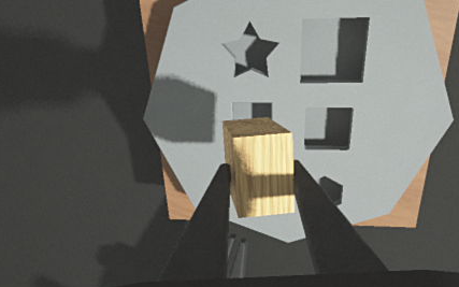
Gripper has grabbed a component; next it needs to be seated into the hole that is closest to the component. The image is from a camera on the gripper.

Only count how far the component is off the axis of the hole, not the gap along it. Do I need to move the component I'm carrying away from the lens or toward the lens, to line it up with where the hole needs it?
I need to move it away from the lens.
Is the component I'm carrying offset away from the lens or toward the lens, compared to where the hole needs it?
It's offset toward the lens.
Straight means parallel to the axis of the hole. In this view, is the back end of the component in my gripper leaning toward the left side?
No
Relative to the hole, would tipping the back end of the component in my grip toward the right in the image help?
No
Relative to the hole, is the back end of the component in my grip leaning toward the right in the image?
Yes
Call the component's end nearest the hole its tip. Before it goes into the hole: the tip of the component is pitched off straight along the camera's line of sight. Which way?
Away from the lens
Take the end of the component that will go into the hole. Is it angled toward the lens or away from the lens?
Away from the lens
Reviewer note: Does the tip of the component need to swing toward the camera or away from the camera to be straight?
The tip needs to swing 15° toward the camera.
